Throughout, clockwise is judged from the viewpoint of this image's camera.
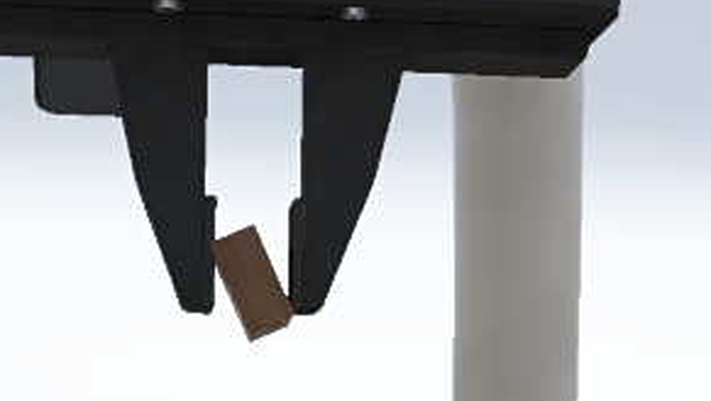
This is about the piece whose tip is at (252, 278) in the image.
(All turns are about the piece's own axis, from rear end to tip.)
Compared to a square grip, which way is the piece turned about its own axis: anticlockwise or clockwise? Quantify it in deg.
24.9° anticlockwise
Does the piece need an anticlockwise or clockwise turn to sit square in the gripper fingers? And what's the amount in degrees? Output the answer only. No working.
24.9° clockwise
